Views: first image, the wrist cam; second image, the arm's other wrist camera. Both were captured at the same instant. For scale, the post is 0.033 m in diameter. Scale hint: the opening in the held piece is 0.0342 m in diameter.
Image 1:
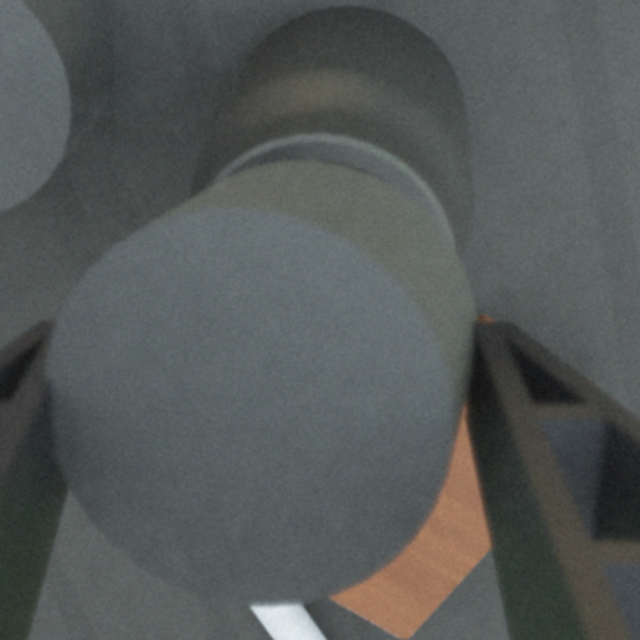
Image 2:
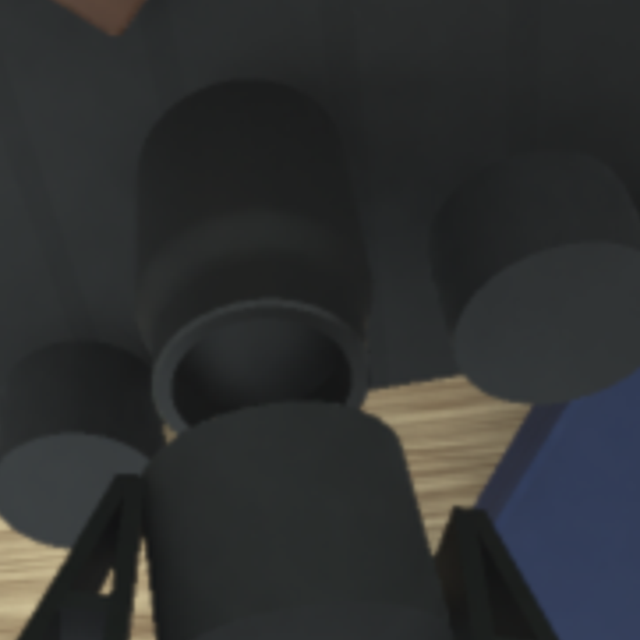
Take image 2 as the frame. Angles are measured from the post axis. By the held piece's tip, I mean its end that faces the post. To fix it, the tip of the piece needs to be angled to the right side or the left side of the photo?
It needs to be angled to the right side.

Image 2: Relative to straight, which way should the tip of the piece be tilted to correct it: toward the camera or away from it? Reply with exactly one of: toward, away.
away
